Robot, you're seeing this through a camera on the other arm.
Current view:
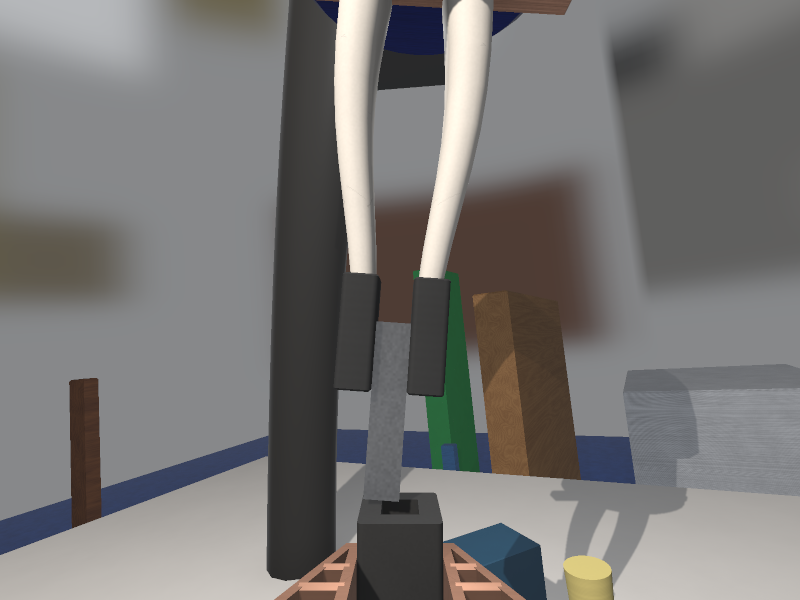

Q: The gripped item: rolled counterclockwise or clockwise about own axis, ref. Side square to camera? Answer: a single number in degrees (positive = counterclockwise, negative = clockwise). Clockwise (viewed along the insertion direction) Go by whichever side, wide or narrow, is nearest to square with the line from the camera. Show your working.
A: Across its tip, its midline runs from (364, 492) to (399, 495)
Square to the camera, that would run from (364, 492) to (399, 494)
So it's rolled about 1° clockwise
=> -1

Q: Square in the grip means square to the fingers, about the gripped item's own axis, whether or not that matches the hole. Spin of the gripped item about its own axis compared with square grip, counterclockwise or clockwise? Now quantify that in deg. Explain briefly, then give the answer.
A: Across its tip, its midline runs from (364, 492) to (399, 495)
Square in the fingers, that would run from (364, 492) to (399, 495)
So it's rolled about 0°
=> 0°

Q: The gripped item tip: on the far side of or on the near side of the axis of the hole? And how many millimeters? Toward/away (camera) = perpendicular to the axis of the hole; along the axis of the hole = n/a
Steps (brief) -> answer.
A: Tip at (381, 493), hole at (400, 506)
Gap along the axis ≈ 1.6 mm
Pushed straight in, it lands at (381, 499)
Its miss has a component of 7.0 px to the far side
Scale that way ≈ 1.48 px/mm
Offset = 7.0 / 1.48 = 4.7 mm
=> Far side, 4.7 mm

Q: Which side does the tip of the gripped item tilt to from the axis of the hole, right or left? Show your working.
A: Tip at (381, 493)
30 mm back along its center line: (389, 382)
If it were straight, that would be at (382, 382)
The difference has a component of 7.6 px right
At about 3.59 px/mm, that's 7.6 / 3.59 = 2.1 mm
Its back end leans asin(2.1 / 30) = 4° that way, so its tip points left
=> Left

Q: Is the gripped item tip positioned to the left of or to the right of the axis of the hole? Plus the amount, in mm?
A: Left, 4.8 mm

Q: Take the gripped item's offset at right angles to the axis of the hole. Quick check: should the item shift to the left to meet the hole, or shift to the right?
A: It should shift to the right.
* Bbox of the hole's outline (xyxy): [380, 499, 419, 514]
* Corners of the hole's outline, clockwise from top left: (382, 499), (417, 499), (419, 514), (380, 514)
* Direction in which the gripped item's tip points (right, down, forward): [-0.07, 0.99, -0.09]
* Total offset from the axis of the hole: 6.8 mm
